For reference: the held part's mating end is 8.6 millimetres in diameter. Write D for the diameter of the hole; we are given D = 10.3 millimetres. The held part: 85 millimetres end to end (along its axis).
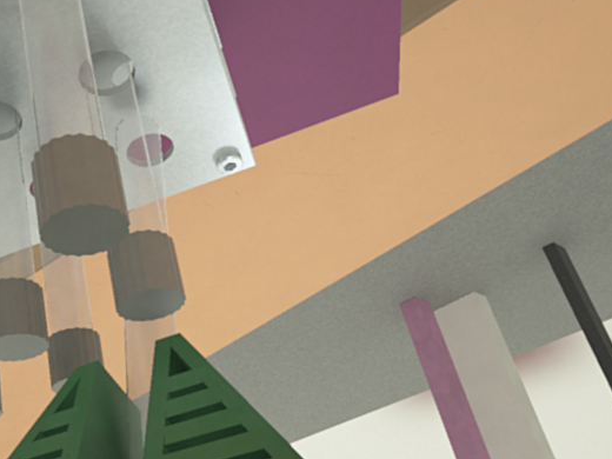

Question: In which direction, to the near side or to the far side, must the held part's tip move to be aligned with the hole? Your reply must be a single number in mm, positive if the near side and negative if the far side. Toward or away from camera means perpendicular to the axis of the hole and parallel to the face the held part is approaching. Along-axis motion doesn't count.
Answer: -11.8
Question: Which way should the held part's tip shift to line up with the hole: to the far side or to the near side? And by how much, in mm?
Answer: 11.8 mm to the far side
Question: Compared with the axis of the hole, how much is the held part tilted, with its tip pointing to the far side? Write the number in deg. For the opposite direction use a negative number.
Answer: 1.1
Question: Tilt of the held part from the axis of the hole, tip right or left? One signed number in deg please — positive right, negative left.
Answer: 6.4
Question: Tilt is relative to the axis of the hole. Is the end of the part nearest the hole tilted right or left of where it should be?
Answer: right
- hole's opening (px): [150, 150]
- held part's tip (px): [137, 129]
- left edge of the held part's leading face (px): [117, 131]
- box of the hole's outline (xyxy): [126, 133, 173, 166]
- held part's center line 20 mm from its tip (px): [142, 215]
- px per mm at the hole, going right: 4.7
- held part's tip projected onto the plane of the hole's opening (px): [134, 113]
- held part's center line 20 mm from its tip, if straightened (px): [155, 214]
